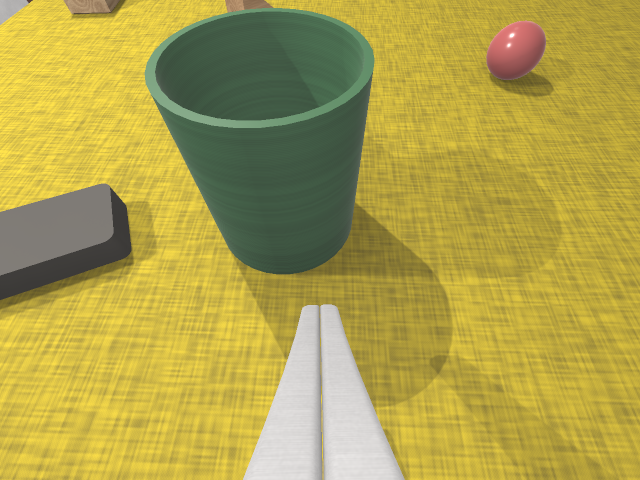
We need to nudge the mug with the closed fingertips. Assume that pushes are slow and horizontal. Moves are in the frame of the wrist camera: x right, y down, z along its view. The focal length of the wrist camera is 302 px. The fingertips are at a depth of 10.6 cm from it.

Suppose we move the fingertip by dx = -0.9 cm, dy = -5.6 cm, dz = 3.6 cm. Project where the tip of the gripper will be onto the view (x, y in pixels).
(300, 172)

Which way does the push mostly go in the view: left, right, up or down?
up

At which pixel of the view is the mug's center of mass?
(273, 161)

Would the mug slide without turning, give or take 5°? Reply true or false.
false

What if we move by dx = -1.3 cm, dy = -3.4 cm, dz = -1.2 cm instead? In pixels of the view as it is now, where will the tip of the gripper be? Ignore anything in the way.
(277, 208)

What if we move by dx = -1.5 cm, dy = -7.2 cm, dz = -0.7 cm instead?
(273, 93)

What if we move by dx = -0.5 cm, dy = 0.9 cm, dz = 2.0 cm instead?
(307, 321)

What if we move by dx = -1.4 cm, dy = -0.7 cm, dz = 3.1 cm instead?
(288, 277)

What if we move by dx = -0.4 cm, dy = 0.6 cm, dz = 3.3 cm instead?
(311, 305)

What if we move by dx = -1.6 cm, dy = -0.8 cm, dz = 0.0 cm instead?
(275, 286)

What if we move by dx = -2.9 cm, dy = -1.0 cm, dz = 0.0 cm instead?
(236, 282)
